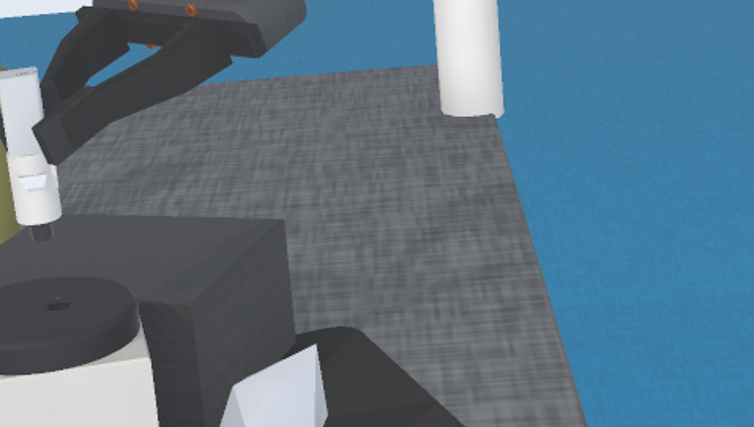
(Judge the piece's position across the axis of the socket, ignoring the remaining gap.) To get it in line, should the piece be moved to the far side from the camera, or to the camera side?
To the far side from the camera, 7 mm.
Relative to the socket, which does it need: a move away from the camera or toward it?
away
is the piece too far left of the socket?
yes
